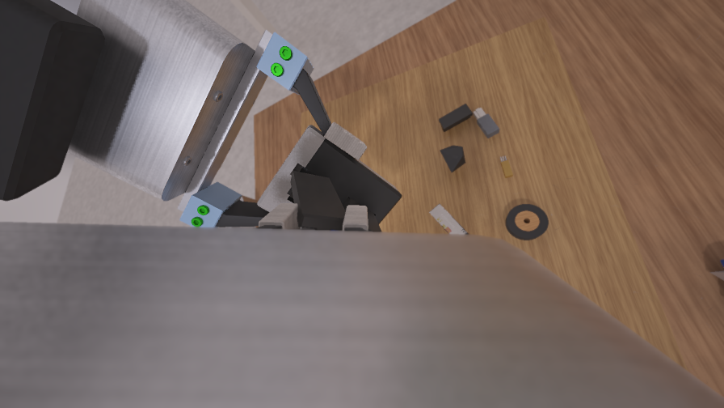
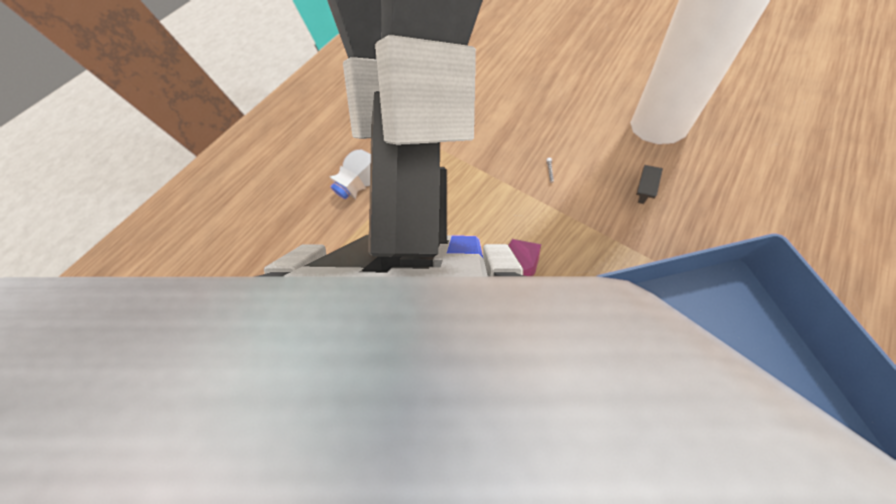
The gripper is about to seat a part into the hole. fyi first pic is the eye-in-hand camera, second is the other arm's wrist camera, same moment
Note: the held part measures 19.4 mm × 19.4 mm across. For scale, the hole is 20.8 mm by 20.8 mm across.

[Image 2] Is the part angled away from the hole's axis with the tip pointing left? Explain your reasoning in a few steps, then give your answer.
Tip at (403, 256)
30 mm back along its center line: (405, 154)
If it were straight, that would be at (400, 149)
The difference has a component of 5.3 px right
At about 3.57 px/mm, that's 5.3 / 3.57 = 1.5 mm
Its rear end leans asin(1.5 / 30) = 3° that way, so its tip points left
So: yes

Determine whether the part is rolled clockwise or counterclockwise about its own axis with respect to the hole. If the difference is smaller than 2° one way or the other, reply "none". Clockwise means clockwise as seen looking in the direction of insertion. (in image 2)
counterclockwise

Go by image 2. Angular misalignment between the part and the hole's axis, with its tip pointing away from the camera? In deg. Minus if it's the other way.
-12
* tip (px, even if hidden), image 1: (307, 189)
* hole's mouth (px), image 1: (303, 188)
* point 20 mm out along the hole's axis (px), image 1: (301, 202)
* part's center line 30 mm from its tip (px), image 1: (315, 220)
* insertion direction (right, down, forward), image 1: [-0.16, -0.39, 0.91]
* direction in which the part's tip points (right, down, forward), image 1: [-0.32, -0.49, 0.81]
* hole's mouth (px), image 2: (406, 262)
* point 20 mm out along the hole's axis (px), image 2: (404, 192)
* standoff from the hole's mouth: 1.6 mm
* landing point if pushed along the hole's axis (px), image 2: (403, 261)
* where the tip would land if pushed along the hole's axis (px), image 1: (307, 188)
